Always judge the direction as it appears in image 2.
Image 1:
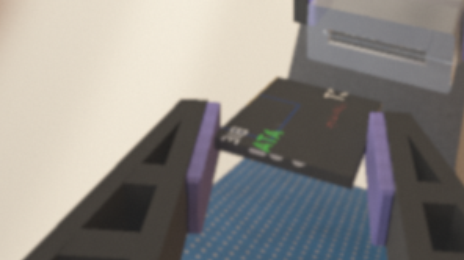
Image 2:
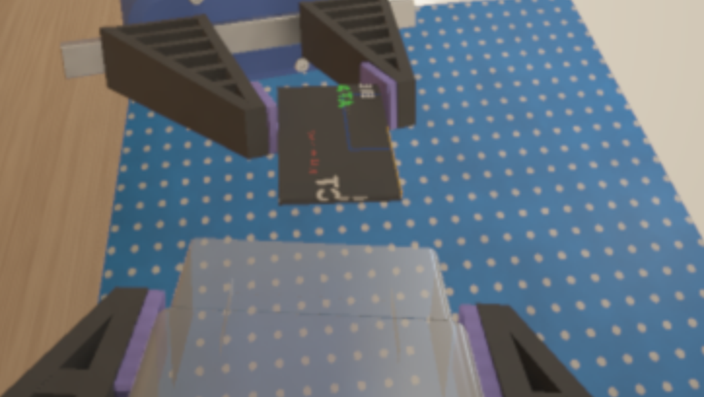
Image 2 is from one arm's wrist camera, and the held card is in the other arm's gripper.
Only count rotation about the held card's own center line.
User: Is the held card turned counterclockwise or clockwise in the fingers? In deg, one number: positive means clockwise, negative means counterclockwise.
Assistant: -4
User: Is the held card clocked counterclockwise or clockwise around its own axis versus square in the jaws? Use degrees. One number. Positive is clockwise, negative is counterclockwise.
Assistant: -4
